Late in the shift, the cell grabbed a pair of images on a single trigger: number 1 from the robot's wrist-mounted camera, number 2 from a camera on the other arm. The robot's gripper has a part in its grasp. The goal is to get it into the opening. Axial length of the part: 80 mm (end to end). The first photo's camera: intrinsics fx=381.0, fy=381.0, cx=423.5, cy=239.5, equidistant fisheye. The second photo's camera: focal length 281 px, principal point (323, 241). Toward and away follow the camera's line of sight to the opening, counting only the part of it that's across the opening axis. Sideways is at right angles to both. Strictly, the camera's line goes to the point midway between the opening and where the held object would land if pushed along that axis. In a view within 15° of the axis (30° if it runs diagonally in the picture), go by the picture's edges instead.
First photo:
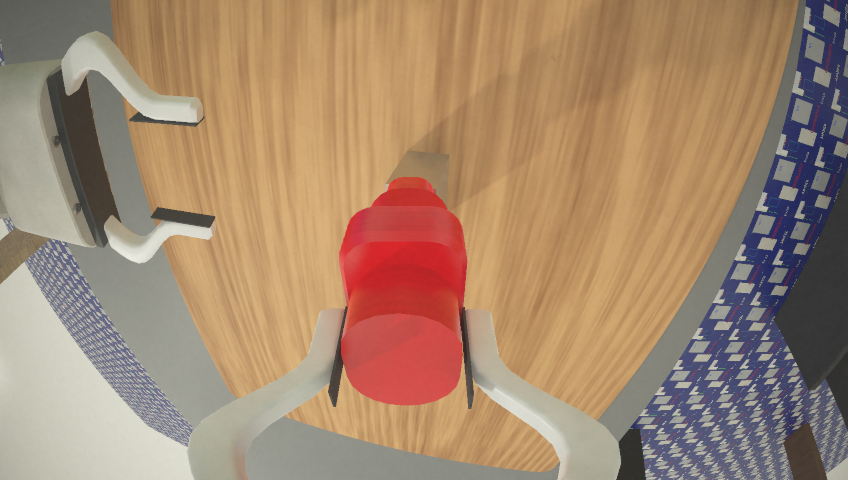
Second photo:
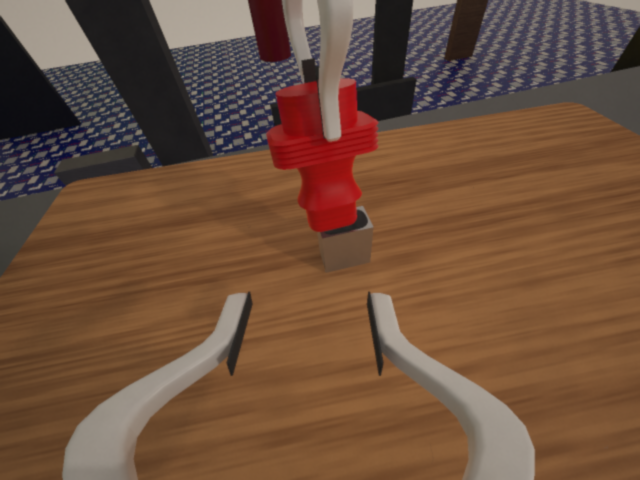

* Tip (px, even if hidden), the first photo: (410, 209)
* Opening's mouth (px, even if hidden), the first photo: (410, 221)
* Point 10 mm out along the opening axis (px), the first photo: (404, 234)
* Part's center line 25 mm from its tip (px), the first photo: (408, 243)
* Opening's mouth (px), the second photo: (343, 221)
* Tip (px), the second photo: (332, 221)
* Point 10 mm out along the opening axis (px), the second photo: (343, 210)
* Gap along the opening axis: 2.0 mm
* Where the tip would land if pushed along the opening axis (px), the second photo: (332, 223)
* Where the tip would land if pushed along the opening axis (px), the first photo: (411, 207)
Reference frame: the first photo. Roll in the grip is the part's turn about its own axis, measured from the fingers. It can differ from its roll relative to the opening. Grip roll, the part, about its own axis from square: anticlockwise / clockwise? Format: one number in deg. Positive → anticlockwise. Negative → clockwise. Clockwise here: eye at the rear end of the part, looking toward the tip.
0
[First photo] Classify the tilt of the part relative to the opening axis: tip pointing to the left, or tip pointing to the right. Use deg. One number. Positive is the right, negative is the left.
-11
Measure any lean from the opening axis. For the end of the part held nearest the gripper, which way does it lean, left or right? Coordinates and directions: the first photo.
right
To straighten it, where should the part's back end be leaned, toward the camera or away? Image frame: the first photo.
It should be leaned away from the camera.
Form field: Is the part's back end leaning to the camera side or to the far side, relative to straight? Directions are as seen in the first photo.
The back end leans 4° to the camera side.
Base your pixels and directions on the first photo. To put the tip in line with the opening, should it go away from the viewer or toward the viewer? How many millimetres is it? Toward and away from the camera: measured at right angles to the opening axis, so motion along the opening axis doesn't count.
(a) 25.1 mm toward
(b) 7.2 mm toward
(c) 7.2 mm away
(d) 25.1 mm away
c
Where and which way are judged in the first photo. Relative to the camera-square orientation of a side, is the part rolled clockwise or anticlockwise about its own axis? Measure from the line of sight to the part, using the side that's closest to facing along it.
Anticlockwise
